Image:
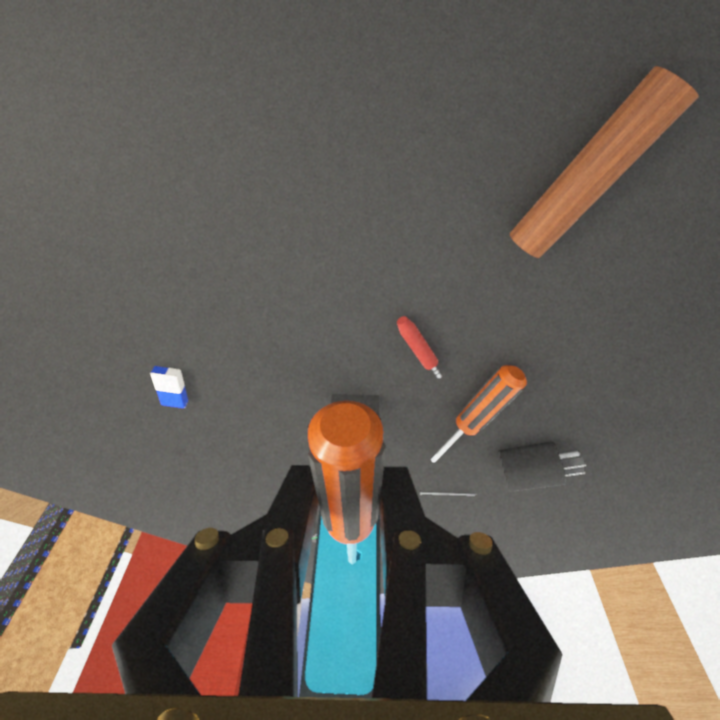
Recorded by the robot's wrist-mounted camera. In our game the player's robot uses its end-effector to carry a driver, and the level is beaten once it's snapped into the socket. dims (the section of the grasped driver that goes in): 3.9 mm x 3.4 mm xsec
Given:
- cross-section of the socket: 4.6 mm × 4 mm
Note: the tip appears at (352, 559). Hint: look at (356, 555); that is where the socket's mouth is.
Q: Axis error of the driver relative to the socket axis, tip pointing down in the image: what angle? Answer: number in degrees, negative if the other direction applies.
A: -1.0
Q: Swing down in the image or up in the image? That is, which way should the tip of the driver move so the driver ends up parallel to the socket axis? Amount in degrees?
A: 1.0° down
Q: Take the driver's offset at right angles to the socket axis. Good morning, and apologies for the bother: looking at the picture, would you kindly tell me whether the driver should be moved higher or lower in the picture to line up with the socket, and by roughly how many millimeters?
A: Higher, by 3.8 mm
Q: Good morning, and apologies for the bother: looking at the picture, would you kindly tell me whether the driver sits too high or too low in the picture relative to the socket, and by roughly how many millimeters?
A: Too low, by 3.8 mm
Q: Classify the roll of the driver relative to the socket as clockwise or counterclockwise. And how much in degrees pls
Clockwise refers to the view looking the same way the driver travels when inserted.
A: Hard to tell from this view: somewhere between 22.0° clockwise and 8.0° counterclockwise. I'd look again from closer, or from another side.
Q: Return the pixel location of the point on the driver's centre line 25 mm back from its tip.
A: (351, 543)
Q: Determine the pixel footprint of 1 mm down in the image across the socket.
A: 2.3
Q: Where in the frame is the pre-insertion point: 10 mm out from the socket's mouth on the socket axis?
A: (356, 549)
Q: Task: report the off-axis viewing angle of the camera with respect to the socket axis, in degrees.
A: 14.7
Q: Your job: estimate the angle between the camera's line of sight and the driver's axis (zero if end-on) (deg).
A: 13.2
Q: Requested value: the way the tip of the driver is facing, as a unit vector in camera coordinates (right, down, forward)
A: [0.00, 0.68, 0.74]
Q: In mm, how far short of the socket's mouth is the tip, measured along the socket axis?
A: Unclear when looking along the axis: about 5 to 26 mm. A look from the side would settle it.
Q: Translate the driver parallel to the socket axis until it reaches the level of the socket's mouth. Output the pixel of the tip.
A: (352, 564)
